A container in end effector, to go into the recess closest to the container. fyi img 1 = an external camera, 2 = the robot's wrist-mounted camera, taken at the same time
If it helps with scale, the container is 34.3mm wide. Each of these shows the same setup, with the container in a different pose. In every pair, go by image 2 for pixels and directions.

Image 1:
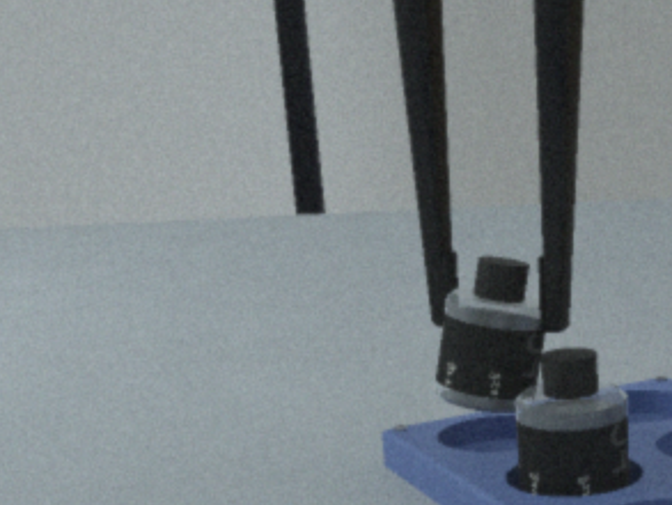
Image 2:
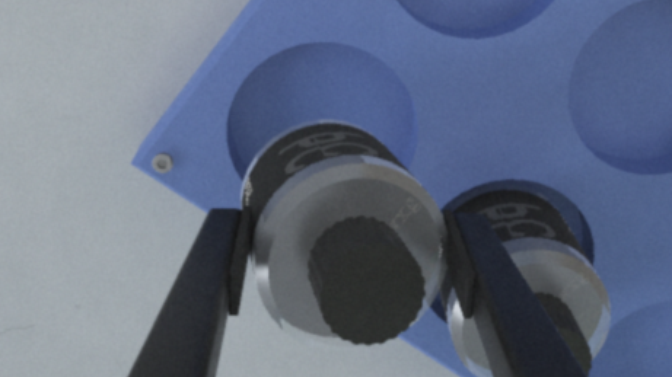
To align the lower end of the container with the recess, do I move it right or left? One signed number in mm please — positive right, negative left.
1

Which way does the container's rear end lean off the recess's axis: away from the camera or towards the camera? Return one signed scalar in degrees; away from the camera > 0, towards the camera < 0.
-7

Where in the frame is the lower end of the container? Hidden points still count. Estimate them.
(320, 195)

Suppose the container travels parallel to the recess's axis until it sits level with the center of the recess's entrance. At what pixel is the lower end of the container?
(320, 168)

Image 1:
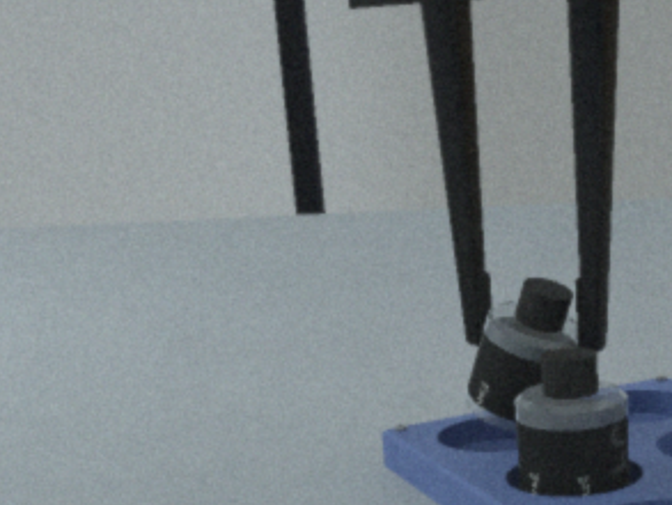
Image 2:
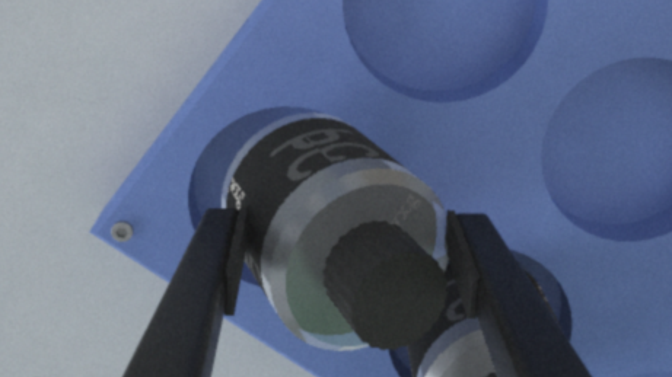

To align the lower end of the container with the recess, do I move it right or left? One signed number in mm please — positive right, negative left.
-2

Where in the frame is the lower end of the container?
(299, 188)

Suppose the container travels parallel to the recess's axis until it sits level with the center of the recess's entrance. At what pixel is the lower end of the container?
(299, 177)

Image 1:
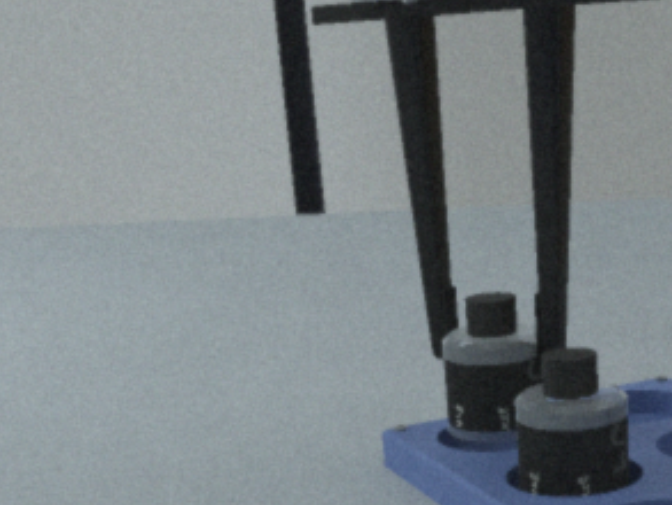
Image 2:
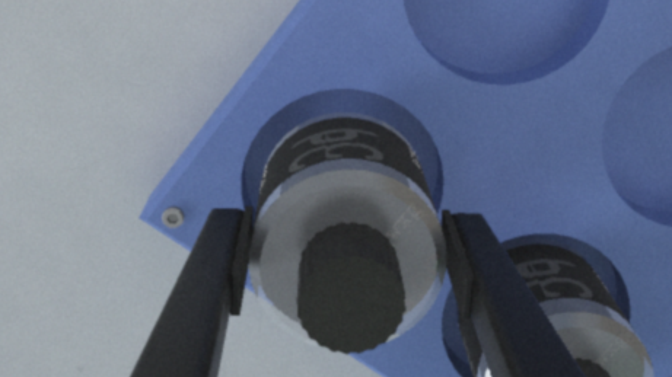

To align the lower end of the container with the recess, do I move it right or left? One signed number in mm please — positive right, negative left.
0

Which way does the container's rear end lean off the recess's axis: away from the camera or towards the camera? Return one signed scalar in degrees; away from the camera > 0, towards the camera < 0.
0

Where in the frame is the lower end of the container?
(343, 186)

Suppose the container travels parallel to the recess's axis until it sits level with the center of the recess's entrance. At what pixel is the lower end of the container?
(343, 186)

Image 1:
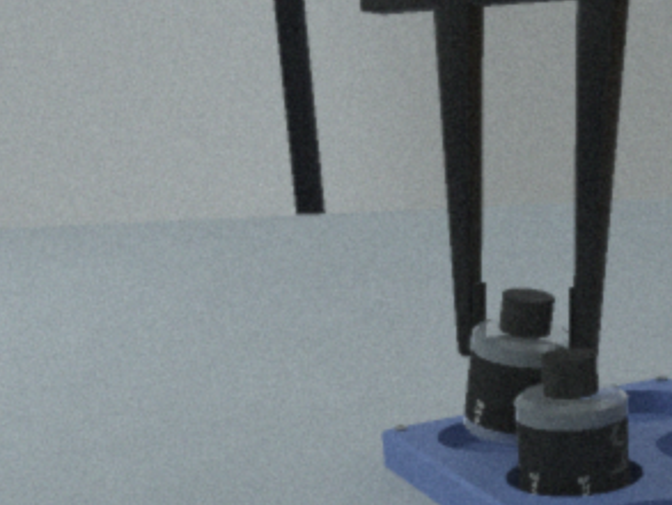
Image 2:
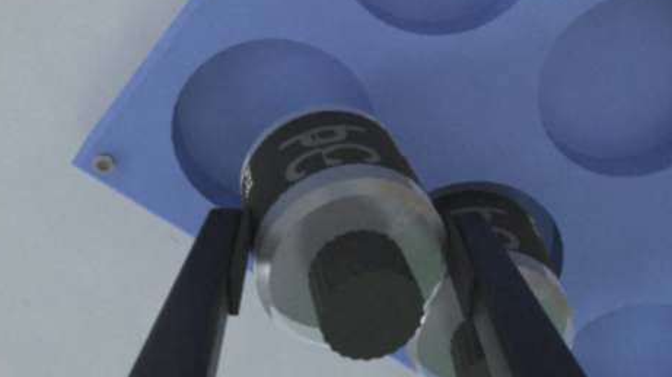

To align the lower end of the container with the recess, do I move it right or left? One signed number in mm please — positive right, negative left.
-10

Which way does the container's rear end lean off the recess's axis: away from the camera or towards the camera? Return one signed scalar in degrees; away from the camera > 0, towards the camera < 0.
-1

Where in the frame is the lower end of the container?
(321, 175)

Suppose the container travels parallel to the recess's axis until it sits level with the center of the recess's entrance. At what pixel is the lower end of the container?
(321, 166)
